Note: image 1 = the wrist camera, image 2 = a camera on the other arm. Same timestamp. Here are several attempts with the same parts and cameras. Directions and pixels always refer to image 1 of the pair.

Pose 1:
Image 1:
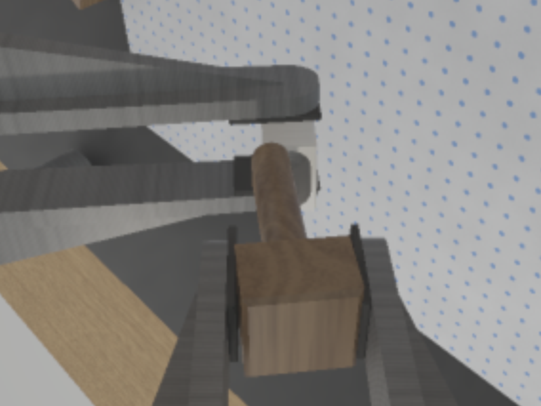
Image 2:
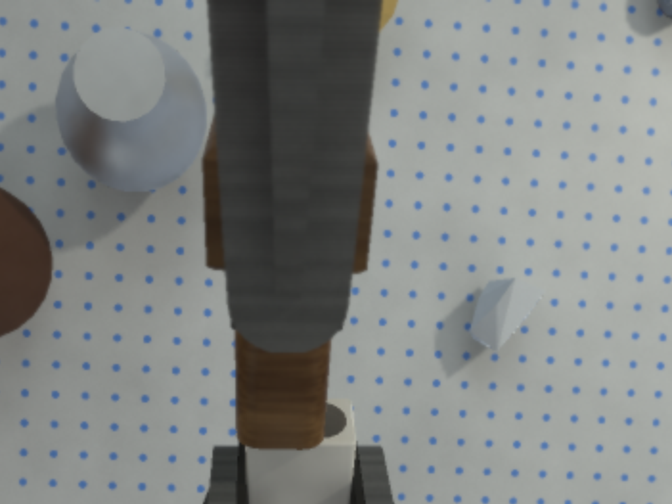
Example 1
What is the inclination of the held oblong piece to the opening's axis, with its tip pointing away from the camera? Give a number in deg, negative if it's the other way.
-1.0

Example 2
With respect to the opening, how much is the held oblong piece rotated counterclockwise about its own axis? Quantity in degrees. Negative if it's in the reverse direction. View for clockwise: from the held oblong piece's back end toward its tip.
-1.2

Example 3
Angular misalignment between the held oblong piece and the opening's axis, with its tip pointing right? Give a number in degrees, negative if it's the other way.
-5.4

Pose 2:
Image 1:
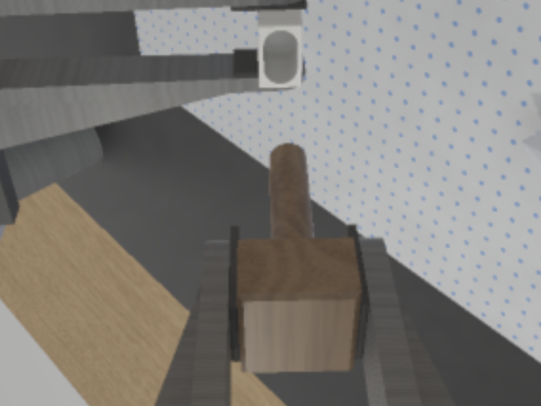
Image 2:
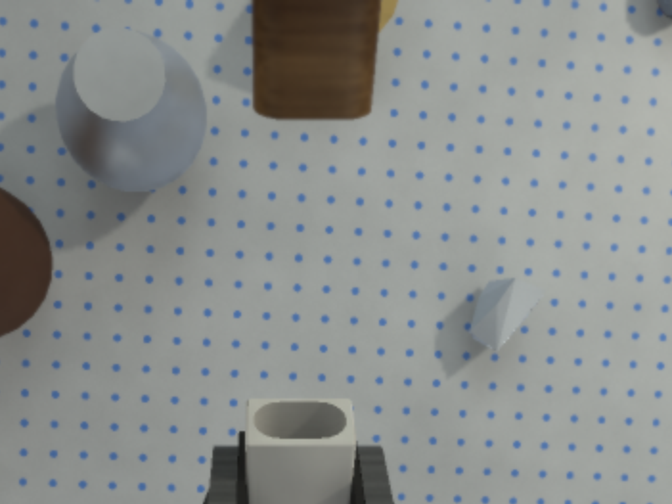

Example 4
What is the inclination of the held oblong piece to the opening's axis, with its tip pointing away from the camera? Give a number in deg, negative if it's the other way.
0.0

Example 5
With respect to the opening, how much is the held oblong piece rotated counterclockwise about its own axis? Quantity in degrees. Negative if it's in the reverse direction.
0.0

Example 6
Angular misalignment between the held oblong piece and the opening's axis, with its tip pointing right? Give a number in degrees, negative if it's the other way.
0.0

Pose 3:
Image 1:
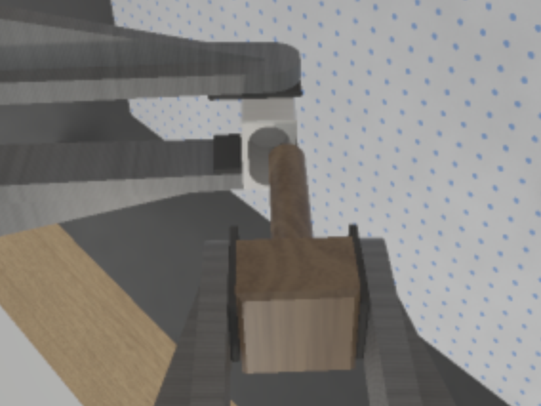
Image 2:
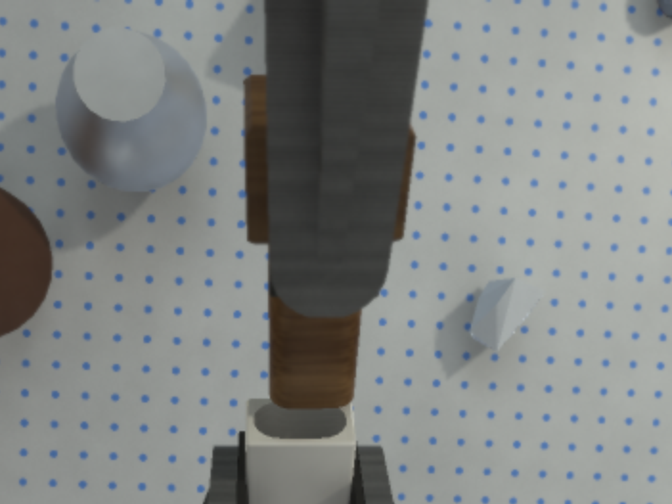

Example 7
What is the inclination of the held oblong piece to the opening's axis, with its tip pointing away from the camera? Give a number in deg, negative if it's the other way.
+0.5

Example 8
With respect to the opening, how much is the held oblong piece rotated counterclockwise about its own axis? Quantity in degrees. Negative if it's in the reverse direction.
+1.2

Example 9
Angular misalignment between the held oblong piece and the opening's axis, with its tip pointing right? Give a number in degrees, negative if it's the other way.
-0.3

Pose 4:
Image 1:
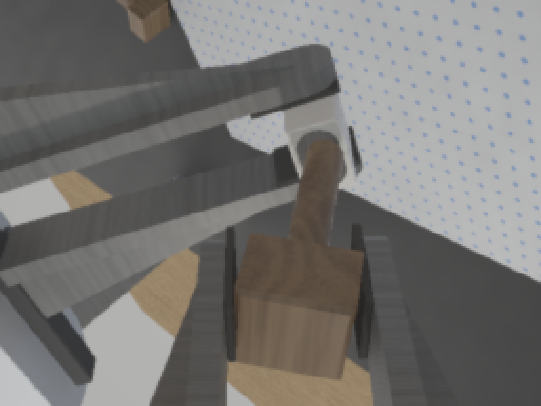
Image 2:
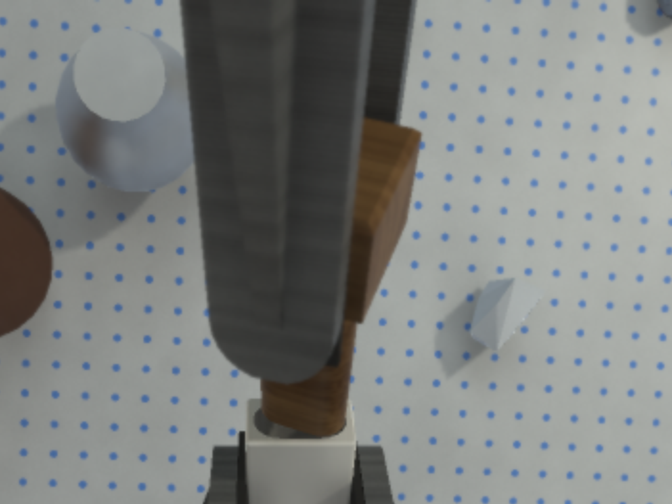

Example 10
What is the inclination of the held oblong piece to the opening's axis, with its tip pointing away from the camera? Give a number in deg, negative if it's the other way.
-1.2

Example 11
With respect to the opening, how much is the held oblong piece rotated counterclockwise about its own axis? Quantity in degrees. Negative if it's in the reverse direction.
-21.5

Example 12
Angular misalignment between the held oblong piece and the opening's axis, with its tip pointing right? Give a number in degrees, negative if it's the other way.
+11.2
